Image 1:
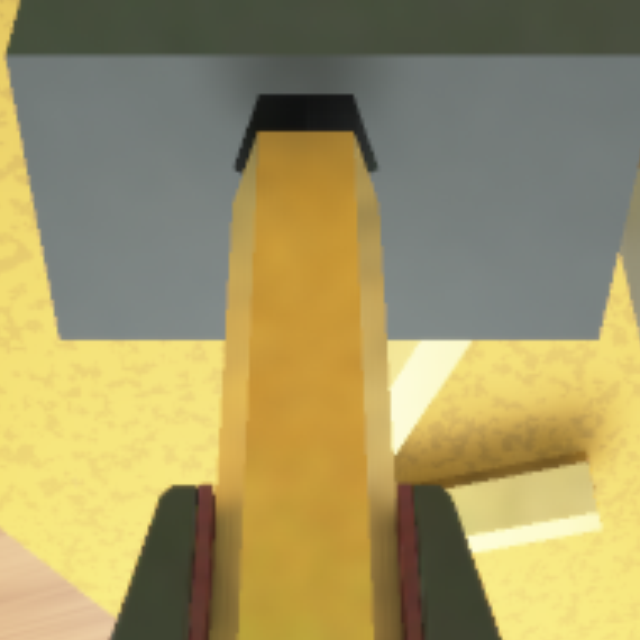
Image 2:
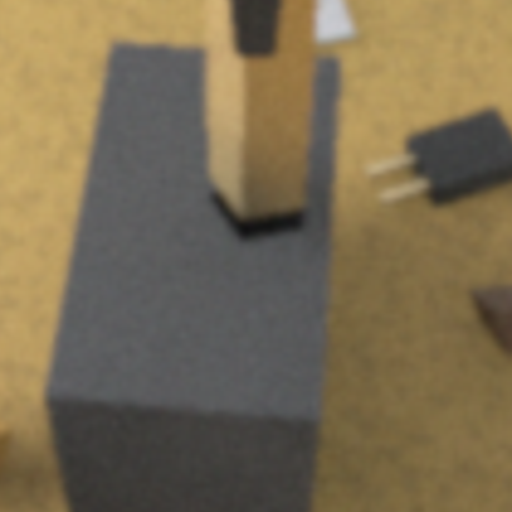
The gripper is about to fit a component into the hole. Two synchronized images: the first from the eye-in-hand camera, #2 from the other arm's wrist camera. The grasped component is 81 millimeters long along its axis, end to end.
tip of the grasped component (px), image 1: (305, 184)
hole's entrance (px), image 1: (305, 149)
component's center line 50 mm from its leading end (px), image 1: (305, 483)
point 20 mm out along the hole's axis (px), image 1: (305, 247)
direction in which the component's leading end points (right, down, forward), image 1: [0.00, -0.76, 0.65]
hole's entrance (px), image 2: (261, 200)
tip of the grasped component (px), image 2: (262, 177)
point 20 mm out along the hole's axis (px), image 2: (263, 138)
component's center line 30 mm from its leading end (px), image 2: (265, 77)
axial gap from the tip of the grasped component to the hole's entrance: 8 mm
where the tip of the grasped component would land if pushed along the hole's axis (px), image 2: (261, 200)
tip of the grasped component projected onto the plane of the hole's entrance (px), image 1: (305, 149)
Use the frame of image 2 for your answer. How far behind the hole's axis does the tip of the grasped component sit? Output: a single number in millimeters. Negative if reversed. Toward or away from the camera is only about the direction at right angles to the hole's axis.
0
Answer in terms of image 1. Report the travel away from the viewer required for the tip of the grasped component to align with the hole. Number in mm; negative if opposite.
0
